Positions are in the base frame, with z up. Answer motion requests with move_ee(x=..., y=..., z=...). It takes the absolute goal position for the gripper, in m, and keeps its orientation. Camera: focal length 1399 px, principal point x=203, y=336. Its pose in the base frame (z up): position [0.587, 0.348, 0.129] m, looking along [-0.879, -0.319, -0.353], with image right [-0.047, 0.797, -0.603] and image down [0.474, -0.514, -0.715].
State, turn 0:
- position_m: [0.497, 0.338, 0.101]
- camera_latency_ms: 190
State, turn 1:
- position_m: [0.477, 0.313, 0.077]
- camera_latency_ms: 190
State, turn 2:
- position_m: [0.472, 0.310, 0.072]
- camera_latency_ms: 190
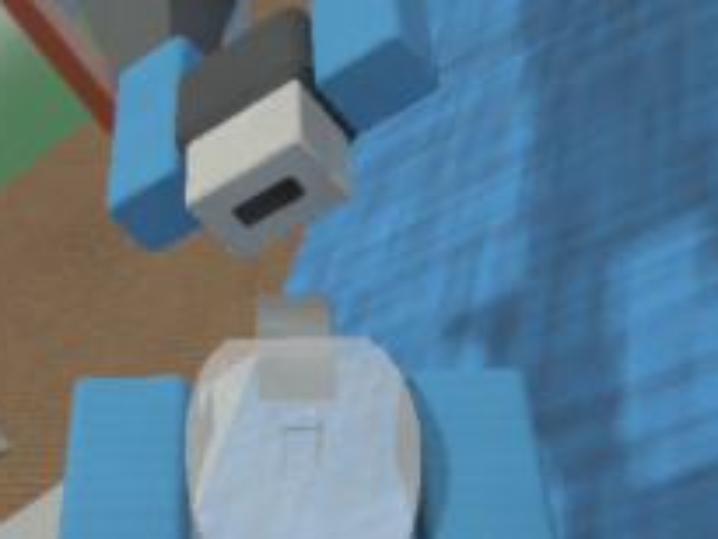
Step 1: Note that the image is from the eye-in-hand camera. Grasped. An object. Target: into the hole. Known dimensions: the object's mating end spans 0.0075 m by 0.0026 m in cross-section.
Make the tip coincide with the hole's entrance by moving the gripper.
move_ee(x=0.462, y=0.312, z=0.079)

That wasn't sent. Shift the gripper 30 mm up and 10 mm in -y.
move_ee(x=0.472, y=0.300, z=0.102)

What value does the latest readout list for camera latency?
190 ms

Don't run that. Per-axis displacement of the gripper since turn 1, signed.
[-0.005, -0.003, -0.005]

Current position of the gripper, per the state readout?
[0.472, 0.310, 0.072]
